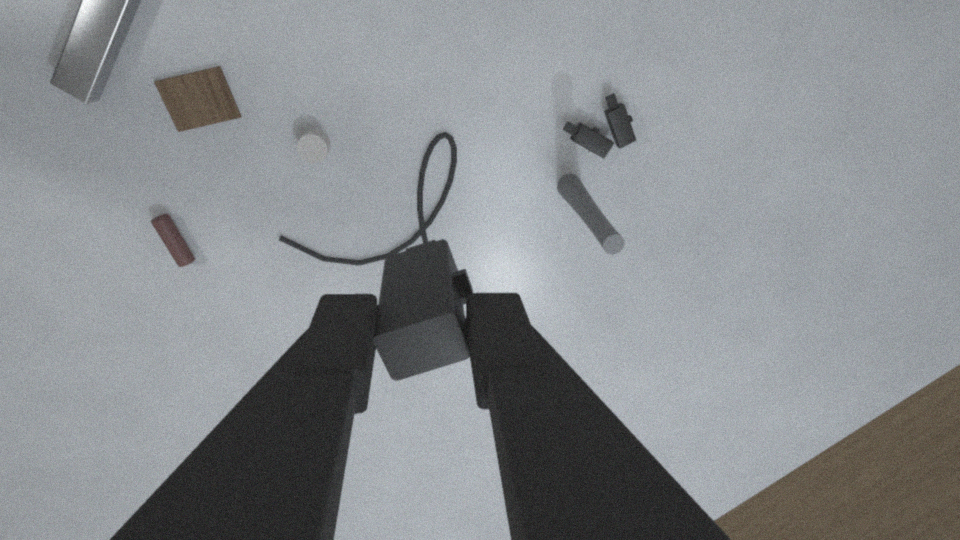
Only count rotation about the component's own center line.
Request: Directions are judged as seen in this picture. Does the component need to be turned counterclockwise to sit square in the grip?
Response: no
